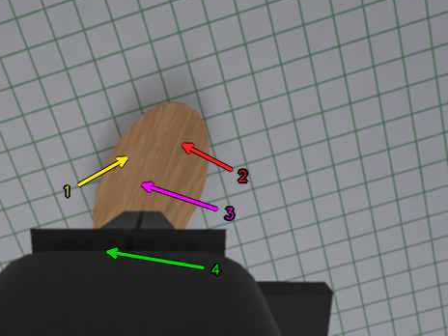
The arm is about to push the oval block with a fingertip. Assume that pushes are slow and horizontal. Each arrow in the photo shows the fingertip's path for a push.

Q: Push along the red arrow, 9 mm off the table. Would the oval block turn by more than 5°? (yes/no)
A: yes
